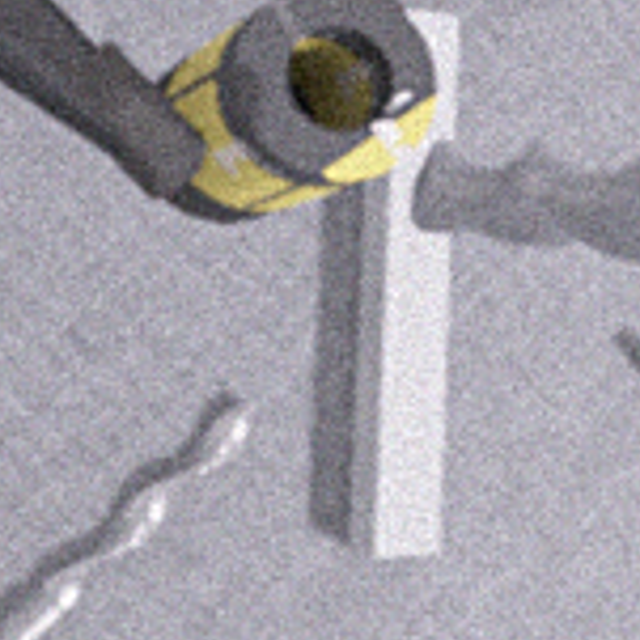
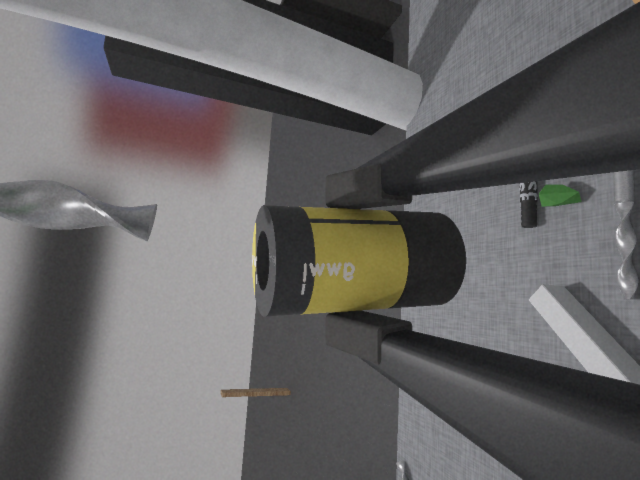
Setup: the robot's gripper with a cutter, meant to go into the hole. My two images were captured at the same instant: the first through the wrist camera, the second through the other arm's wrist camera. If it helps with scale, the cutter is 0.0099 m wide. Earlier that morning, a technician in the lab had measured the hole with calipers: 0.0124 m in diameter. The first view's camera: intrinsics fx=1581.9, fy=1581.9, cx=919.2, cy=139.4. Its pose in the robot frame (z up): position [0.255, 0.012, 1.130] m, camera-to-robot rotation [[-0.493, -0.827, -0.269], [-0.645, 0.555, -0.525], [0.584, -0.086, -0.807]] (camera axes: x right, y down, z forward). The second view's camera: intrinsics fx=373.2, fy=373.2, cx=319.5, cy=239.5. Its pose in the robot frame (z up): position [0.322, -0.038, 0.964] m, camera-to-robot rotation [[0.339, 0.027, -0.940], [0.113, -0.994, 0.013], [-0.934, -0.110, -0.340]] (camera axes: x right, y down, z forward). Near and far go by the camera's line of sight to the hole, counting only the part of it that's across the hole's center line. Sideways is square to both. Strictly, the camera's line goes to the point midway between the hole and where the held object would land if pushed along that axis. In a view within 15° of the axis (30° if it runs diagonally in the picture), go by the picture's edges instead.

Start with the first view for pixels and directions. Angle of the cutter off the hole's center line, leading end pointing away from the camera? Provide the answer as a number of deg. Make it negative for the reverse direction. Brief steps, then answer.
Leading end at (434, 185)
30 mm back along its center line: (548, 193)
If it were straight, that would be at (574, 139)
The difference has a component of 43.7 px closer to the camera
At about 10.38 px/mm, that's 43.7 / 10.38 = 4.2 mm
Its rear end leans asin(4.2 / 30) = 8° that way, so its leading end points farther from the camera
Answer: +8

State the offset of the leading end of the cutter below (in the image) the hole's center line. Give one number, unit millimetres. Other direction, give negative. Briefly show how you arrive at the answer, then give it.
Leading end at (434, 185), hole at (341, 79)
Gap along the axis ≈ 21.6 mm
Pushed straight in, it lands at (356, 211)
Its miss has a component of 127.5 px down in the image
Scale that way ≈ 8.99 px/mm
Offset = 127.5 / 8.99 = 14.2 mm
Answer: +14.2

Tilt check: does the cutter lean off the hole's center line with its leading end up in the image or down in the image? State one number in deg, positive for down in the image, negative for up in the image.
-6
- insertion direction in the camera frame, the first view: [-0.64, 0.16, 0.75]
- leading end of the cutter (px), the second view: (152, 222)
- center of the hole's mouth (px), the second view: (262, 260)
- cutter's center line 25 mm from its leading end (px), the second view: (17, 199)
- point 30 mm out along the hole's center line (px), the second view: (95, 262)
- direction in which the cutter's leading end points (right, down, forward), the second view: [0.95, 0.17, 0.28]
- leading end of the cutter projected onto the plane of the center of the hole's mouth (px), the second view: (251, 224)
